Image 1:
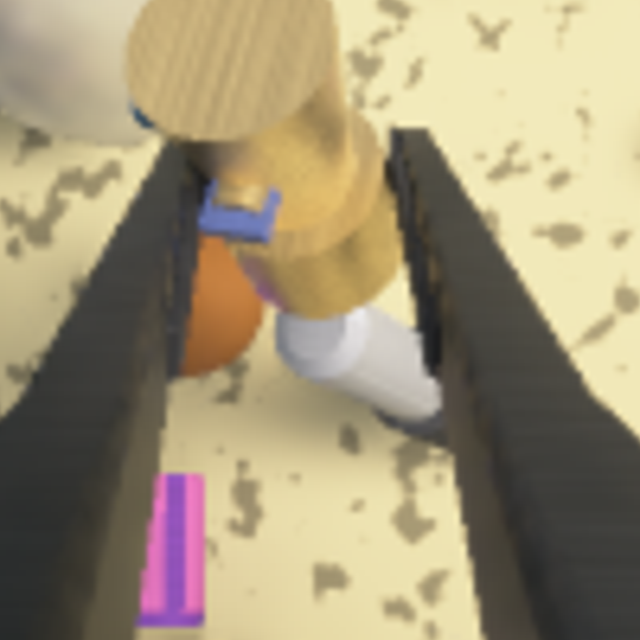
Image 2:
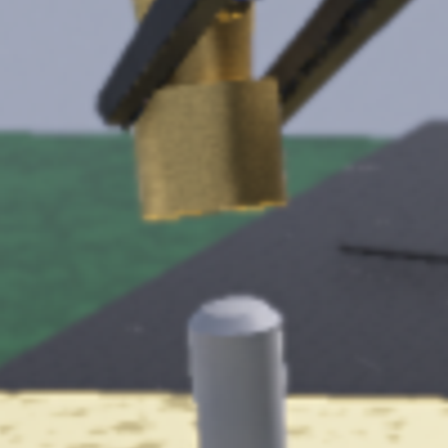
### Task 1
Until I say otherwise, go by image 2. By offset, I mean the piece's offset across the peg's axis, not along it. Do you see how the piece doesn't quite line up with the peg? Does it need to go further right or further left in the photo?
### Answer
It needs to go further right.

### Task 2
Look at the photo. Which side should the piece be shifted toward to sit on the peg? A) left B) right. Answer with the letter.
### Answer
B

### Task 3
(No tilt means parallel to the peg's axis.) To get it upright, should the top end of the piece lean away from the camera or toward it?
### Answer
toward

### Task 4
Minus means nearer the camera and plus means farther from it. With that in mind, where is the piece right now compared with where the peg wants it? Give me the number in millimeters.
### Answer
+8.4 mm

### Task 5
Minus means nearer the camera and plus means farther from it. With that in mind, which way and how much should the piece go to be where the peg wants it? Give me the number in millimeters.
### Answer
-8.4 mm

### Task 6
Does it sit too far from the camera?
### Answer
Yes.
